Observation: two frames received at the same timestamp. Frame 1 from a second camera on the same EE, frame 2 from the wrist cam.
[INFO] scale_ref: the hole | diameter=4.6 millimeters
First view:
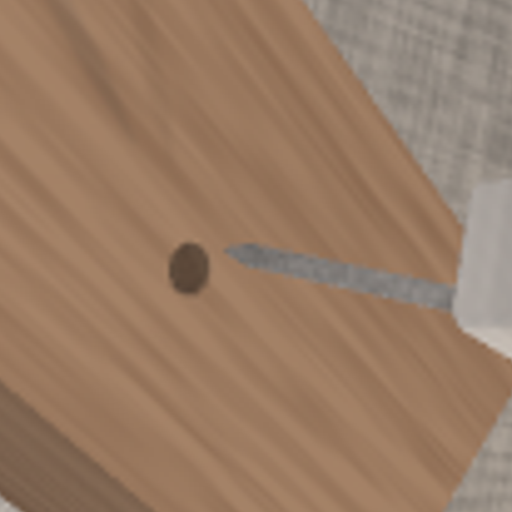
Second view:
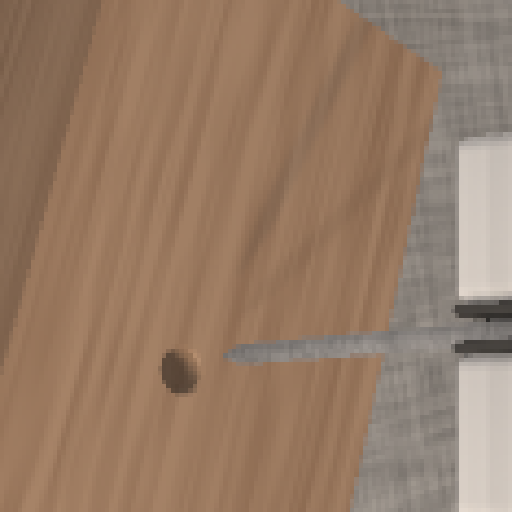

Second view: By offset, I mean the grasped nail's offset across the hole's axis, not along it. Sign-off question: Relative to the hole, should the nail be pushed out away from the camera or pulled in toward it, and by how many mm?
In toward the camera, 2 mm
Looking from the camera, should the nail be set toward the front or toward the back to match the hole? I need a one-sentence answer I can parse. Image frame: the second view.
It should be set toward the front.
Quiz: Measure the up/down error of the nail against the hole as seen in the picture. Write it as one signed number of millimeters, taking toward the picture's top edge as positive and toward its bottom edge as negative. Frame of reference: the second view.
+1 mm
